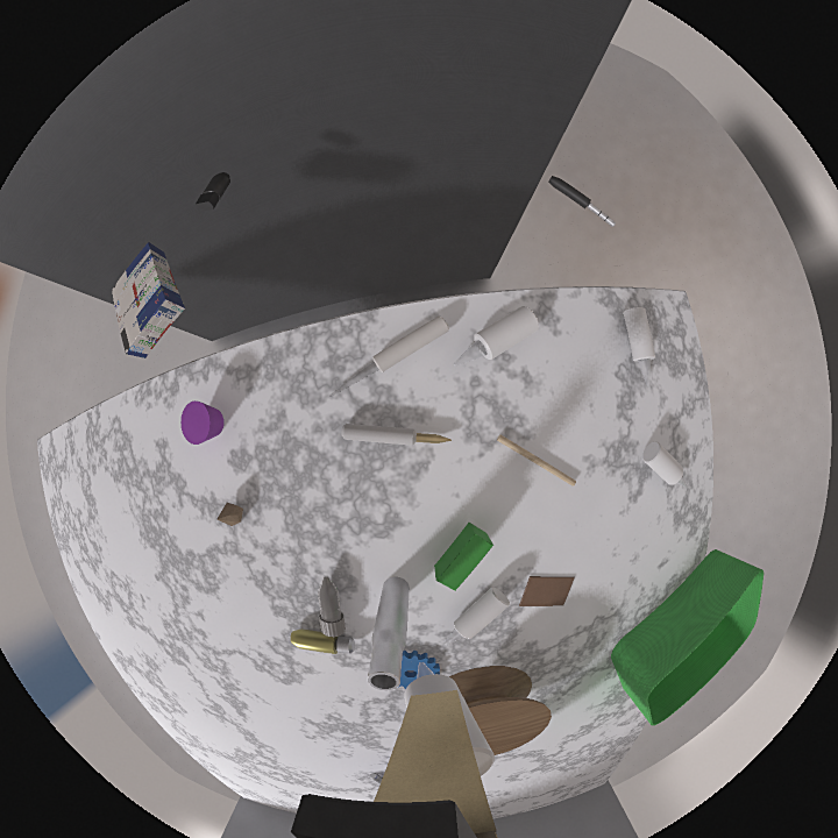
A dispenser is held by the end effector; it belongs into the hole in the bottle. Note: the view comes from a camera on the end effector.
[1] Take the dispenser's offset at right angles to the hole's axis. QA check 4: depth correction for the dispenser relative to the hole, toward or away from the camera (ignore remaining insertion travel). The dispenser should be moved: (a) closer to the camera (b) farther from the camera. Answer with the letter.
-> b
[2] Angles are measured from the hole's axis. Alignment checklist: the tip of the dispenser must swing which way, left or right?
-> right
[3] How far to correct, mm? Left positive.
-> 16.3 mm
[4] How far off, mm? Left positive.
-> -16.3 mm
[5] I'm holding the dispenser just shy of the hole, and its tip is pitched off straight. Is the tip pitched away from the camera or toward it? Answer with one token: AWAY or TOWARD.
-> AWAY
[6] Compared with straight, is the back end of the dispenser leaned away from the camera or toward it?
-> Toward the camera
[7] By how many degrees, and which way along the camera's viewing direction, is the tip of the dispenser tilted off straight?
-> 14° away from the camera
